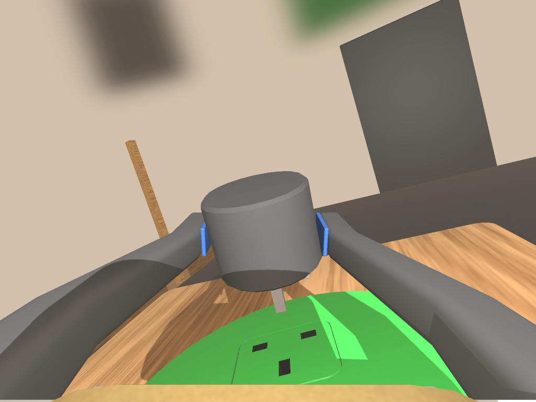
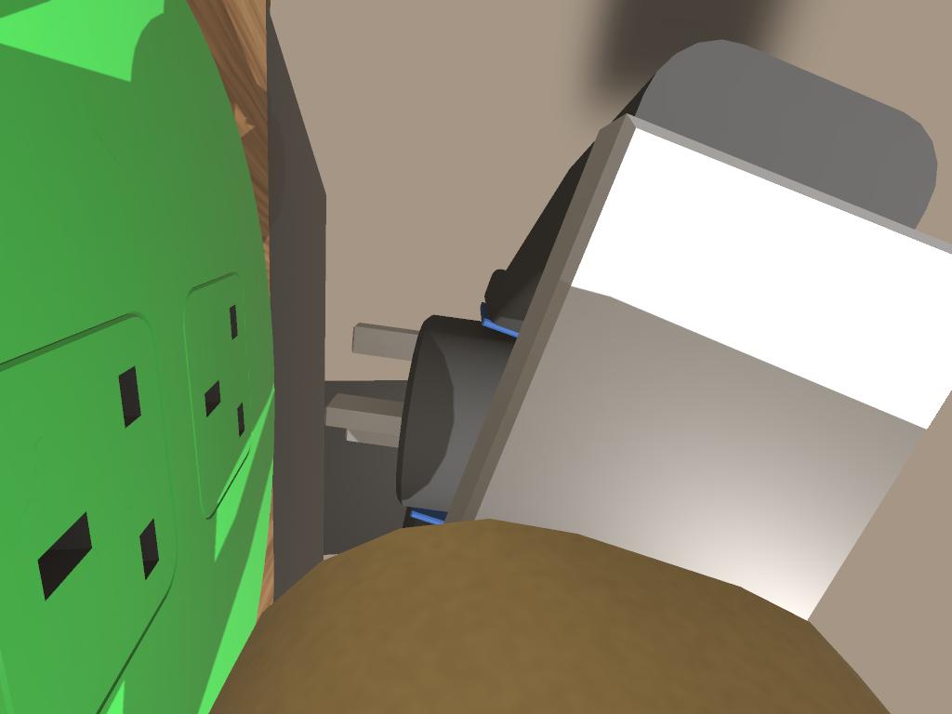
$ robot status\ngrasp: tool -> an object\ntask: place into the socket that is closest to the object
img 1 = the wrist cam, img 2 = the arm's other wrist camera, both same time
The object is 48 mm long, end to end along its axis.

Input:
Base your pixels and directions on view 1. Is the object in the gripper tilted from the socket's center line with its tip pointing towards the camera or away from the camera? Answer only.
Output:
Away

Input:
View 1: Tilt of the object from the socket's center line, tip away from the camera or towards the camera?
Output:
Away

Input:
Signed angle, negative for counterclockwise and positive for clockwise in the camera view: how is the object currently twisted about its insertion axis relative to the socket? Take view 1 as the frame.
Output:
-2°

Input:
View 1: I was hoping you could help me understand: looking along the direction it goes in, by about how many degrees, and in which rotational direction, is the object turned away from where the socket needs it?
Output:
2° counterclockwise

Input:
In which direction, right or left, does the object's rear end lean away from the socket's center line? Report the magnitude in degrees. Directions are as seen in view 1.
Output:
Right, 4°

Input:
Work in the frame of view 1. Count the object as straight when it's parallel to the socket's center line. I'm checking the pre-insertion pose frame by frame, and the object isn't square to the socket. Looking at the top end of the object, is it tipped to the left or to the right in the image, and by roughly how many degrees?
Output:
To the right, about 4°

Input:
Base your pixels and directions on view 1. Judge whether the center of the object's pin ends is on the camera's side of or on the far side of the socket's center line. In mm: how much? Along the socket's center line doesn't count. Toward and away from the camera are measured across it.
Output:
Far side, 5.6 mm

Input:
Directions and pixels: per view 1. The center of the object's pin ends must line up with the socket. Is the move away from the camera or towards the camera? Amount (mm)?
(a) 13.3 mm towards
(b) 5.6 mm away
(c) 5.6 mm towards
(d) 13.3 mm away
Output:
c
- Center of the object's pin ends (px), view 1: (279, 295)
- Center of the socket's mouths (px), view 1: (284, 354)
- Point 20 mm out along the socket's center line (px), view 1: (269, 309)
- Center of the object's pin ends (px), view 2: (339, 396)
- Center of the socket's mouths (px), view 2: (224, 385)
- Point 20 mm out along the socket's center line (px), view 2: (327, 384)
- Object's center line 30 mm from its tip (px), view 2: (475, 414)
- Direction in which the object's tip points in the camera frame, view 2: [-0.99, -0.14, 0.01]
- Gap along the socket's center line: 21.7 mm
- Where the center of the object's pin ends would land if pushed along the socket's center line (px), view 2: (235, 397)
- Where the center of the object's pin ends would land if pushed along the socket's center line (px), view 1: (294, 342)

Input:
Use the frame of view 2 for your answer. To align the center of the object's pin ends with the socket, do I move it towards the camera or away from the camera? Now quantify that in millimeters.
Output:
Towards, 7.6 mm

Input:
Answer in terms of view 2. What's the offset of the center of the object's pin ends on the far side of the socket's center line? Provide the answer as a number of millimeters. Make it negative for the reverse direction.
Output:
7.6

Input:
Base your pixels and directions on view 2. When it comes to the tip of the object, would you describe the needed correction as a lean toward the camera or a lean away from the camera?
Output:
Toward
